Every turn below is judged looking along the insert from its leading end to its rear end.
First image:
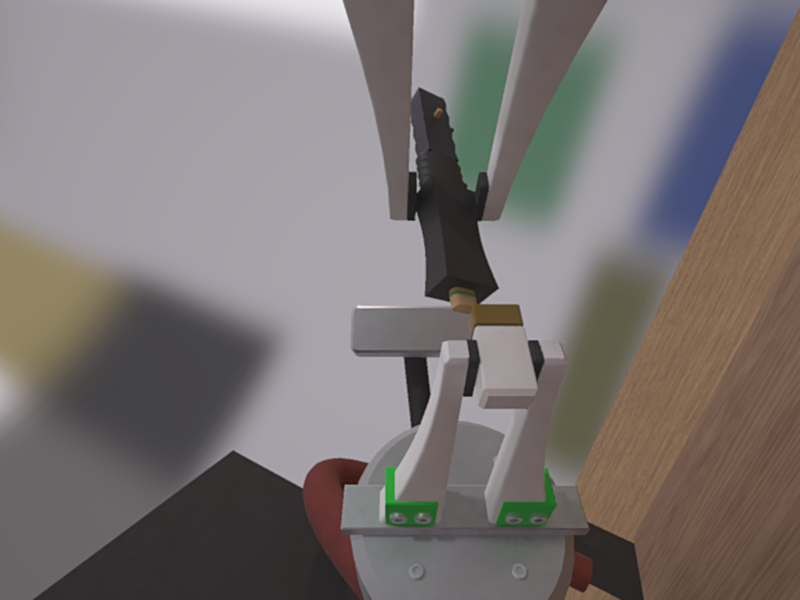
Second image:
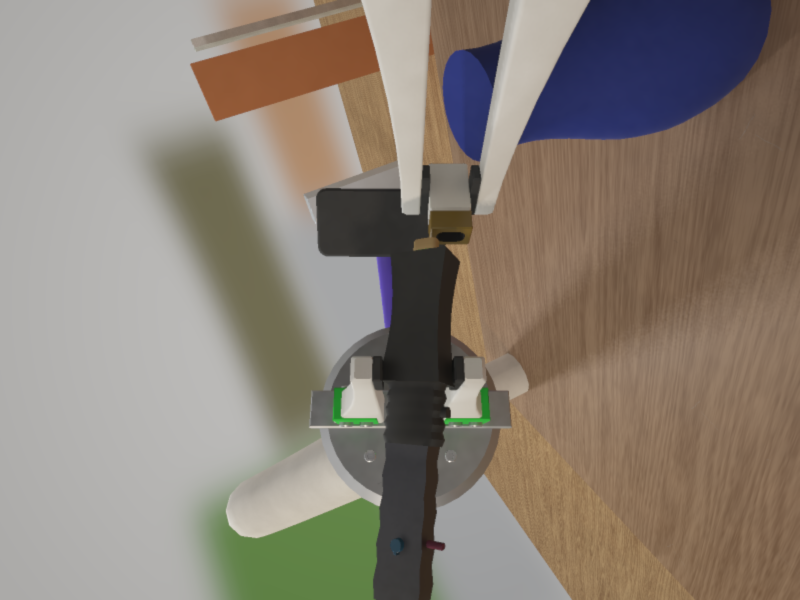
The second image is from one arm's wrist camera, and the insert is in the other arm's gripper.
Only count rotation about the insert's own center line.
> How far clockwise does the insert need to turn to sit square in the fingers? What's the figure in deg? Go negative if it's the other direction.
-28
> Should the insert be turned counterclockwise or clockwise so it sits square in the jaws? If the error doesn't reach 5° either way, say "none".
Counterclockwise
